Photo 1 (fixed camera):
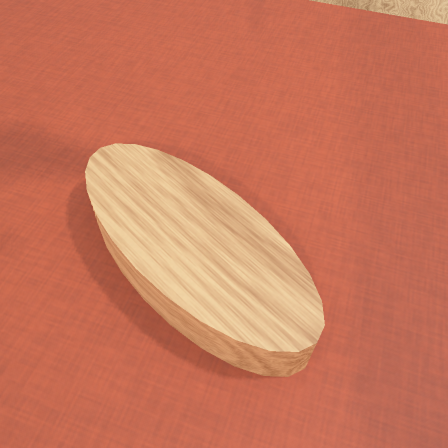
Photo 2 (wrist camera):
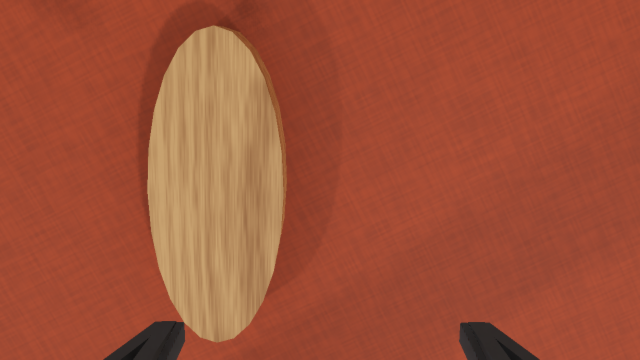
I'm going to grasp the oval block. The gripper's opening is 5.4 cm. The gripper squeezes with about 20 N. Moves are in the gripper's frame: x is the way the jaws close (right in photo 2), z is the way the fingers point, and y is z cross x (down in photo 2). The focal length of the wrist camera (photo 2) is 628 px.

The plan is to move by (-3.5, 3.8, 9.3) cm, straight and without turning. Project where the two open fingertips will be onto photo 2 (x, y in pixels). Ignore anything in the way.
(146, 309) and (299, 309)

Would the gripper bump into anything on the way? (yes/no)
no

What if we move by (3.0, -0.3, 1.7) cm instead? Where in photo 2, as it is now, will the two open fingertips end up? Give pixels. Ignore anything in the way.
(337, 284) and (580, 285)

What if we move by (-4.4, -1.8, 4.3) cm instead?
(45, 191) and (255, 192)

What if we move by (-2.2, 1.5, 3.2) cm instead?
(129, 329) and (343, 329)

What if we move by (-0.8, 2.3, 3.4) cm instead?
(186, 353) and (395, 353)

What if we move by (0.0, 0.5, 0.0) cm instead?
(186, 353) and (458, 354)
